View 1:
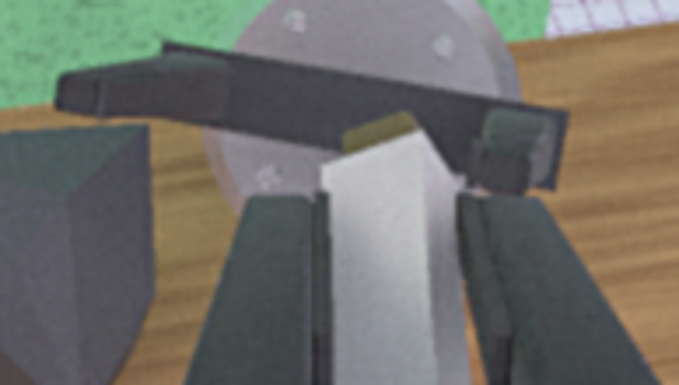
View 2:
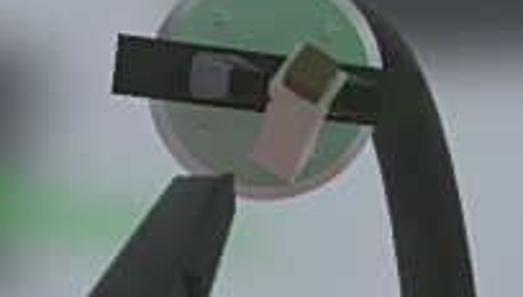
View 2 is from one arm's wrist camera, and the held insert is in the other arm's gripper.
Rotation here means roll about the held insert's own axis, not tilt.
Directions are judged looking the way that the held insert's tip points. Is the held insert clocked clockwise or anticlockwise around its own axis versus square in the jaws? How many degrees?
Anticlockwise, 27°

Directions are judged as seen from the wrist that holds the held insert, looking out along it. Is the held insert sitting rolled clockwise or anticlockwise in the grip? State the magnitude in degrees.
Anticlockwise, 27°

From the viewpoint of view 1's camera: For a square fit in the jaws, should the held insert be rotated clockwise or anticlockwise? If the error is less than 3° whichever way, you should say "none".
Clockwise
